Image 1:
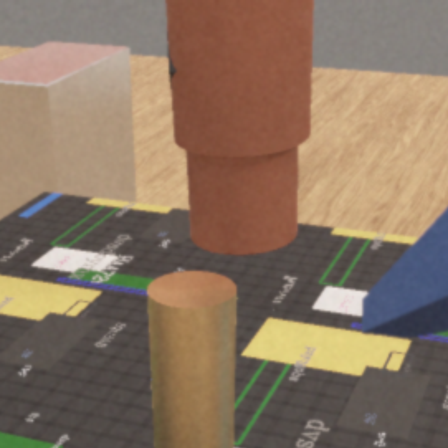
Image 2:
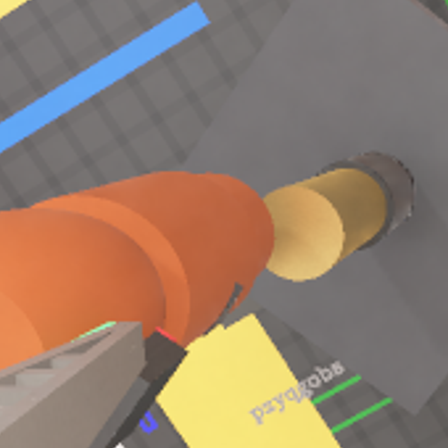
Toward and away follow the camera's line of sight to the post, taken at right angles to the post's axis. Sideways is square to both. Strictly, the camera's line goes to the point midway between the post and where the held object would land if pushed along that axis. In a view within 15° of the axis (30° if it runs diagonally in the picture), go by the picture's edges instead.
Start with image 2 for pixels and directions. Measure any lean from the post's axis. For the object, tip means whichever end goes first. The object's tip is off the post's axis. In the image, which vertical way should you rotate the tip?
Down
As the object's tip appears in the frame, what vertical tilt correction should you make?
Tip tilted down
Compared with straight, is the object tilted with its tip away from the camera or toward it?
It's tilted with its tip away from the camera.
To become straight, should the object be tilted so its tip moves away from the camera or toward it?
It should be tilted so its tip moves toward the camera.
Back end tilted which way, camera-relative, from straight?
Toward the camera.
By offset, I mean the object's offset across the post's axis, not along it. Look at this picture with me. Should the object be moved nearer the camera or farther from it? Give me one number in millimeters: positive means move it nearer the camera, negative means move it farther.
+13 mm
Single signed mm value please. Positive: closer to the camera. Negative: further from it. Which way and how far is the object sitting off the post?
-13
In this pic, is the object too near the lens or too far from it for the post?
Too far
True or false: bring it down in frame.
True
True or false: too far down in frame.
False
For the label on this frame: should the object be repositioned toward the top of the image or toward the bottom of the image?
Bottom
